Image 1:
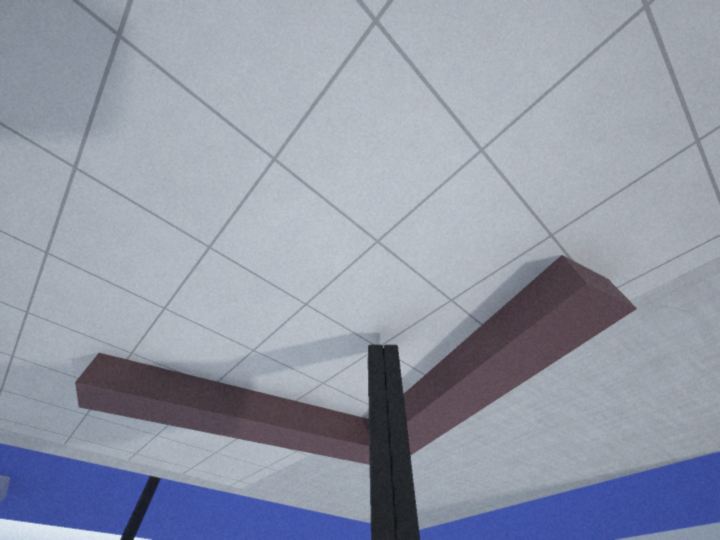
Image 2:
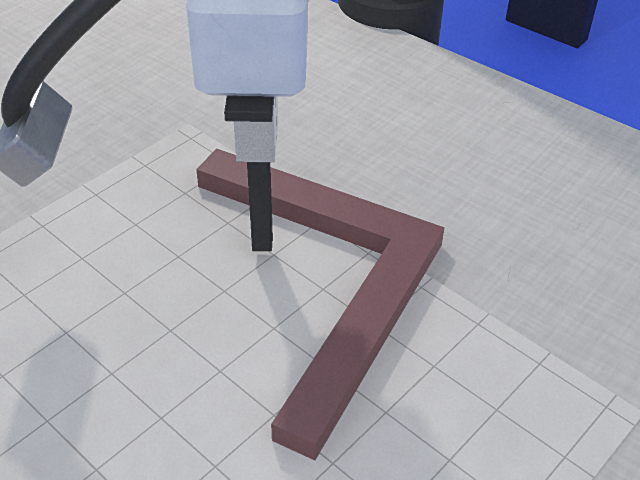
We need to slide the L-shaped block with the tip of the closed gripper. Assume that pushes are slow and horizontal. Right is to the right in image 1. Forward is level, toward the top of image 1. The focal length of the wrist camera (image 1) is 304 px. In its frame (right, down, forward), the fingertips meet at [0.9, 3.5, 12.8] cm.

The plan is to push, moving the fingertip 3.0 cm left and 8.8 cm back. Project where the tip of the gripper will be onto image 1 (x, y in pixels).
[325, 441]

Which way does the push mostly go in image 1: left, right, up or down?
down

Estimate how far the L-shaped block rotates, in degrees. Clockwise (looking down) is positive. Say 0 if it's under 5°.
0
